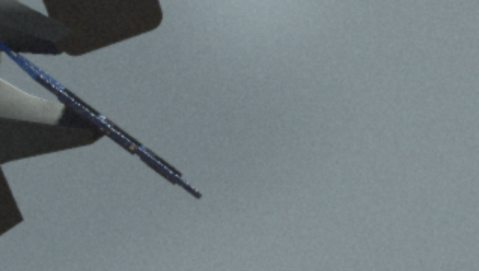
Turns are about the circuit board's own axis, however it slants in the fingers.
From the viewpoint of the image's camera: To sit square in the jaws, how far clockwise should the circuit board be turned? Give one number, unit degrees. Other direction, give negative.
29.7
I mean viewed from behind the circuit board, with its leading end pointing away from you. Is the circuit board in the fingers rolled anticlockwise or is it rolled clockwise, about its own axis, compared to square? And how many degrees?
29.7° clockwise
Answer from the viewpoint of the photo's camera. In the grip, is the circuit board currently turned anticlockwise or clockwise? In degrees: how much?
29.7° anticlockwise
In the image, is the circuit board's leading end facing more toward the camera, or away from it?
toward
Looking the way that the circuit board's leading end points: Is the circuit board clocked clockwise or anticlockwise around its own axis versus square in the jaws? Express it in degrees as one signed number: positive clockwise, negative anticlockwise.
29.7
